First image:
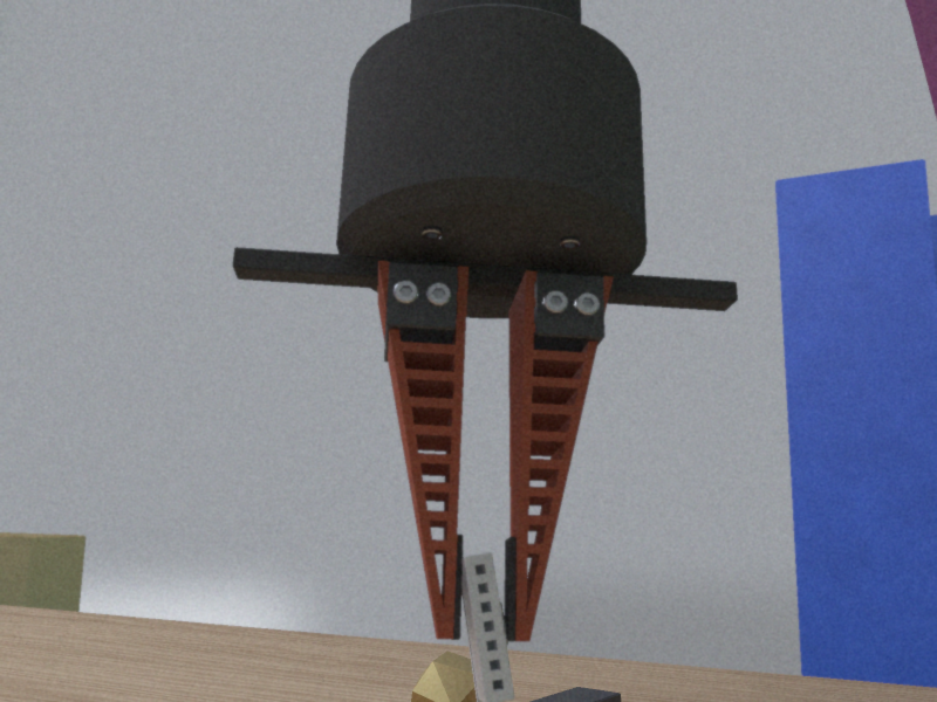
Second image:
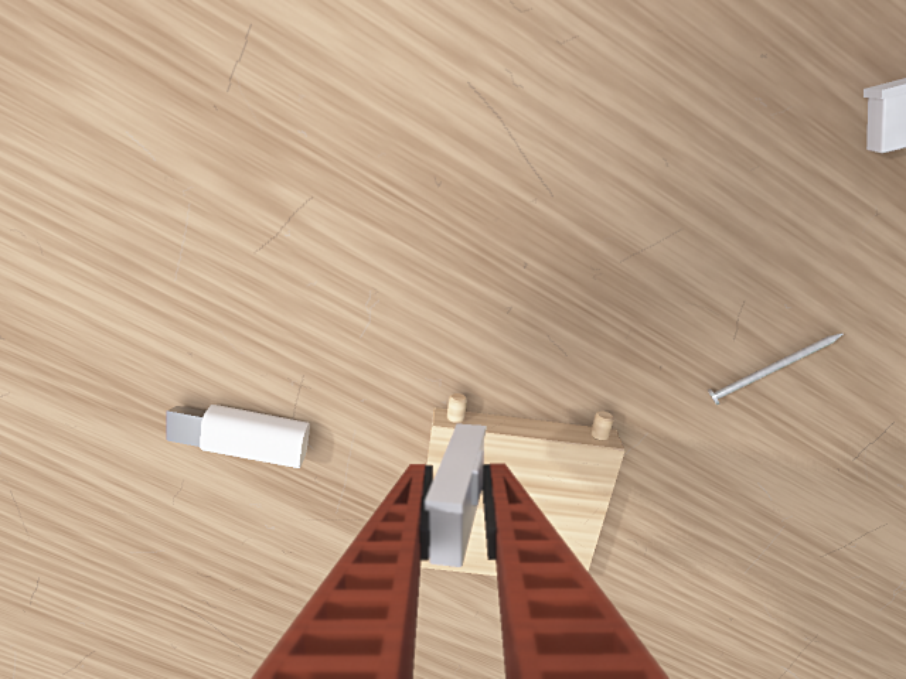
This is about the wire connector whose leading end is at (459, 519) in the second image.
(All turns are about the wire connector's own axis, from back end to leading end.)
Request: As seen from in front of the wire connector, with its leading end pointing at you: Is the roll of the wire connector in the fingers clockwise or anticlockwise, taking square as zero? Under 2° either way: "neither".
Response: anticlockwise
